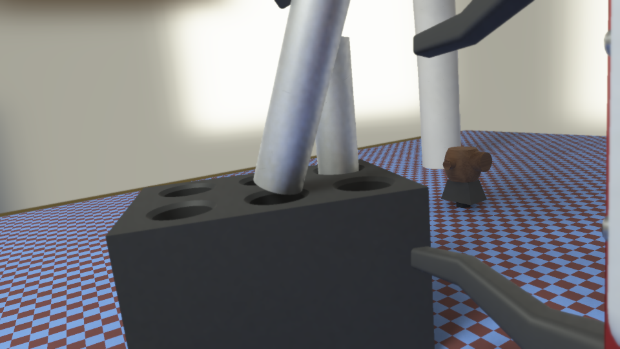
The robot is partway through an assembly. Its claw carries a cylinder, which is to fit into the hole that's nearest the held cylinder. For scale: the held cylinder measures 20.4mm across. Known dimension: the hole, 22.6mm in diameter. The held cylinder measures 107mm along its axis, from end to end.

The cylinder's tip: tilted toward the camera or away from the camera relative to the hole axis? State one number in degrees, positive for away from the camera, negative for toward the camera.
10
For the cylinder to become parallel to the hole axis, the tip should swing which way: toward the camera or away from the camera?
Toward
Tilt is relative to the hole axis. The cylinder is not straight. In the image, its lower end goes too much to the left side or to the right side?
left
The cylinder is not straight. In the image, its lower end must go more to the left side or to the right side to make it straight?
right
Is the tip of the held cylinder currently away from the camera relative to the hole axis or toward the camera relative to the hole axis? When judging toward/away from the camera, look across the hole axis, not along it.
Away
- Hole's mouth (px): (276, 195)
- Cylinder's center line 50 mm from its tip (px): (306, 61)
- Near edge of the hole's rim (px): (277, 203)
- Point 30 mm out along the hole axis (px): (268, 120)
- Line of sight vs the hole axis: 76°
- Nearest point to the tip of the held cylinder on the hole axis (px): (275, 186)
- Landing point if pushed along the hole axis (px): (279, 192)
